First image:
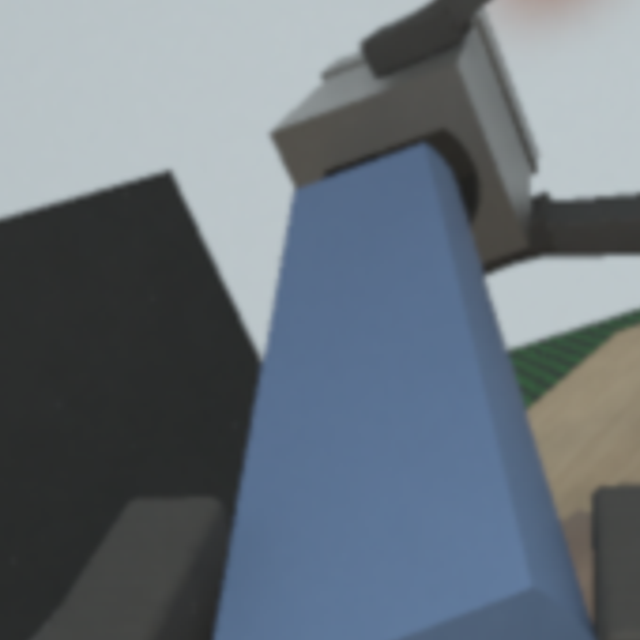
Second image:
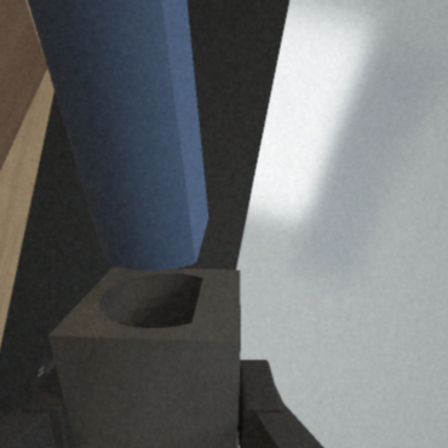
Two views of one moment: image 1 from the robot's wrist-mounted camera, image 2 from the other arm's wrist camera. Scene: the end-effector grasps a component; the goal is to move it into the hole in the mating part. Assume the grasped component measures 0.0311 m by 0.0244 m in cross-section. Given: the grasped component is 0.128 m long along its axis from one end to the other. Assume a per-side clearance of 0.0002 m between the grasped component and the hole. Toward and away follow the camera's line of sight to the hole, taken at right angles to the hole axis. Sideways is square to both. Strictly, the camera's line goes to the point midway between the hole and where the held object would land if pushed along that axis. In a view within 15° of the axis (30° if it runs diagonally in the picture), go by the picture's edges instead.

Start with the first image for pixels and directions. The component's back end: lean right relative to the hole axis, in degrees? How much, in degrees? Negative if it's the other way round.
+9.0
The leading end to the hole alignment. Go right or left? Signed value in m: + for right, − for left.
+0.0027
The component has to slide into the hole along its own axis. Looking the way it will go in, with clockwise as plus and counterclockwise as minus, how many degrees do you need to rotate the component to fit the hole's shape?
-1.8°
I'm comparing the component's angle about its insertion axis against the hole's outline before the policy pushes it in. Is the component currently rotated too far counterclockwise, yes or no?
No.
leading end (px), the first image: (377, 209)
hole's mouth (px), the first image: (401, 191)
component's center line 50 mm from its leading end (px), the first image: (384, 318)
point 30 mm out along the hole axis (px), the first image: (379, 239)
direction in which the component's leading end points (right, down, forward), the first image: [-0.18, -0.36, 0.91]
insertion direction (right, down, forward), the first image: [-0.02, -0.34, 0.94]
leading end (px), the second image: (167, 239)
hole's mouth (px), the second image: (163, 296)
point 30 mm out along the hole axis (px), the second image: (154, 173)
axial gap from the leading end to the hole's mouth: 0.0145 m
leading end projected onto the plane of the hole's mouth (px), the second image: (170, 292)
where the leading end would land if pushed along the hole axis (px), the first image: (387, 188)
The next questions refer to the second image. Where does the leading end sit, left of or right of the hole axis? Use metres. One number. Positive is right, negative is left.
+0.0020
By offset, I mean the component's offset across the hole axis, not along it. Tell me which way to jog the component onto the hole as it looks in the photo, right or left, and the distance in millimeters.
Left, 2.0 millimeters
